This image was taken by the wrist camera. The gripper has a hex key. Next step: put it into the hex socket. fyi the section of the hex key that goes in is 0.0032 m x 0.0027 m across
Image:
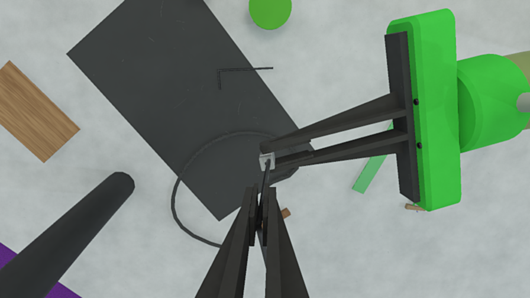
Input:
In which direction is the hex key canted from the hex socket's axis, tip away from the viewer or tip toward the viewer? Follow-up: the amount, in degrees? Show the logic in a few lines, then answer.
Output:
If it were straight, the hex key would be seen about 20° from end-on
It's seen about 22° from end-on
Its rear end leans 22 - 20 = 2° away from the viewer, so its tip points toward the viewer
Answer: 2 deg toward

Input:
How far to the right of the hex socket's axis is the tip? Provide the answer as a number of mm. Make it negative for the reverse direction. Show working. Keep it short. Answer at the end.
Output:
Tip at (268, 160), hex socket at (266, 163)
Gap along the axis ≈ 0.4 mm
Pushed straight in, it lands at (268, 160)
Its miss has a component of 1.7 px to the right
Scale that way ≈ 1.41 px/mm
Offset = 1.7 / 1.41 = 1.2 mm
Answer: 1.2

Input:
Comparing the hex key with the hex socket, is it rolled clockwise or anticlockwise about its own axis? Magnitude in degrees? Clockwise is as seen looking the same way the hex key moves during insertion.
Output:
Unclear from this view: somewhere between 31 deg clockwise and 25 deg anticlockwise. I'd look again from closer, or from another side.

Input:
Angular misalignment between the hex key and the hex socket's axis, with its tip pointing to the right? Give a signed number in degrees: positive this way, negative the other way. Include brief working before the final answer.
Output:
Tip at (268, 160)
50 mm back along its center line: (263, 193)
If it were straight, that would be at (265, 190)
The difference has a component of 2.0 px to the left
At about 1.79 px/mm, that's 2.0 / 1.79 = 1.1 mm
Its rear end leans asin(1.1 / 50) = 1° that way, so its tip points to the right
Answer: 1

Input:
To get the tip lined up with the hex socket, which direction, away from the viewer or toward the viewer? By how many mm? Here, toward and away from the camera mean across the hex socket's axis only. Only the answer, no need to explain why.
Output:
2.7 mm away

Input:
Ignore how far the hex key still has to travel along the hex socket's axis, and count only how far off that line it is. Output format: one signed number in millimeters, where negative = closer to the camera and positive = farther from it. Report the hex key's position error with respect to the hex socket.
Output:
-2.7
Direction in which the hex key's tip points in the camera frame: [0.07, -0.34, 0.94]
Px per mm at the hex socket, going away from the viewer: 1.3
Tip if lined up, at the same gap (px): (266, 163)
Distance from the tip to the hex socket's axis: 3.0 mm
